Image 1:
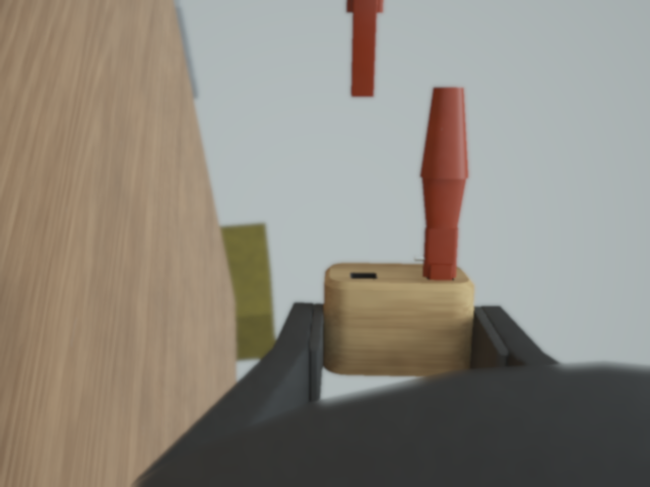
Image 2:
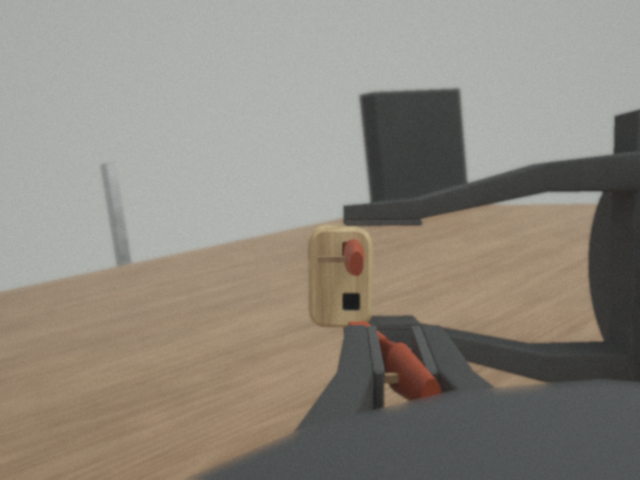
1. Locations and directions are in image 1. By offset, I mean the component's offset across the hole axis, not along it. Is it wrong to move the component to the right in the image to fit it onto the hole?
No

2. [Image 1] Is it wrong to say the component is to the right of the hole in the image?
Yes

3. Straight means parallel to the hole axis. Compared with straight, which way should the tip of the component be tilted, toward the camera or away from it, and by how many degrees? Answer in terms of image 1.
Toward the camera, 11°

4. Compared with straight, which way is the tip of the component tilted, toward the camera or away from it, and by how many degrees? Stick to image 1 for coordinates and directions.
Away from the camera, 11°

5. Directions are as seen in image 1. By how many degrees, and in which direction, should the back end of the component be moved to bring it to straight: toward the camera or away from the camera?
11°, away from the camera
